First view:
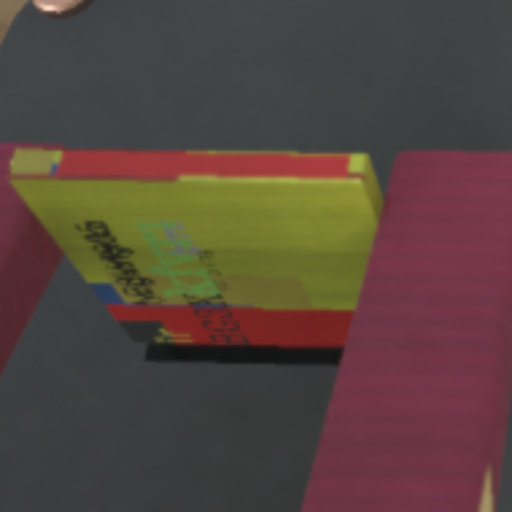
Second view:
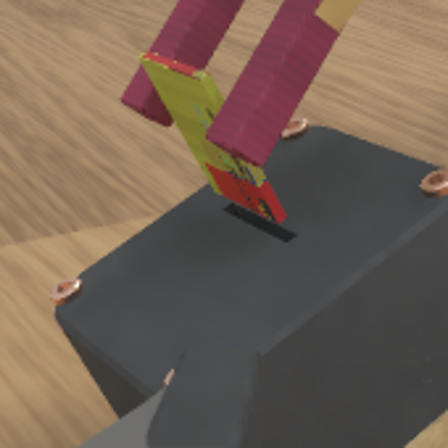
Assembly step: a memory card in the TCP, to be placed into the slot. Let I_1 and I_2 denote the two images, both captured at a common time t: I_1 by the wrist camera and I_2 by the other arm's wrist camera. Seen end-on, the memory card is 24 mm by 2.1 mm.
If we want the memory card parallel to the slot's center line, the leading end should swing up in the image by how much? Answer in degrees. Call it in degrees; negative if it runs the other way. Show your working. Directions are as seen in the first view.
Leading end at (280, 333)
30 mm back along its center line: (194, 177)
If it were straight, that would be at (193, 193)
The difference has a component of 16.7 px up in the image
At about 14.58 px/mm, that's 16.7 / 14.58 = 1.1 mm
Its tail end leans asin(1.1 / 30) = 2° that way, so its leading end points down in the image
=> +2
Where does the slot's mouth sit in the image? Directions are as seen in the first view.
(289, 348)
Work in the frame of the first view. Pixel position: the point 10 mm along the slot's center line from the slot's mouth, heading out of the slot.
(265, 310)
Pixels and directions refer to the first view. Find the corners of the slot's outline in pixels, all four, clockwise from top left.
(150, 329), (434, 335), (431, 367), (143, 361)
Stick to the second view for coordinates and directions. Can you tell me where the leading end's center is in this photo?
(249, 204)
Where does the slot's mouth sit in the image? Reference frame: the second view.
(258, 221)
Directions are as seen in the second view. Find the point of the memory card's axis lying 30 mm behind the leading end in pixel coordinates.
(177, 73)
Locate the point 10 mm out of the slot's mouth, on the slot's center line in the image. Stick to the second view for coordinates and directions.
(237, 179)
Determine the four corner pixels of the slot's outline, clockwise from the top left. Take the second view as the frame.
(221, 209), (232, 202), (297, 234), (286, 243)
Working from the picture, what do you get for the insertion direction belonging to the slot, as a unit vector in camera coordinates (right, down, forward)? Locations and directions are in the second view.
[0.35, 0.79, 0.50]
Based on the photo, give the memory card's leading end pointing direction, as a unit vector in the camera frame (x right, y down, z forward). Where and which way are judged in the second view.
[0.38, 0.77, 0.52]
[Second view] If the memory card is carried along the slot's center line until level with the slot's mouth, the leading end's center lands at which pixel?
(258, 221)
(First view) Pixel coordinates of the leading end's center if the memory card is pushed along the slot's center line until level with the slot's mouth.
(290, 348)
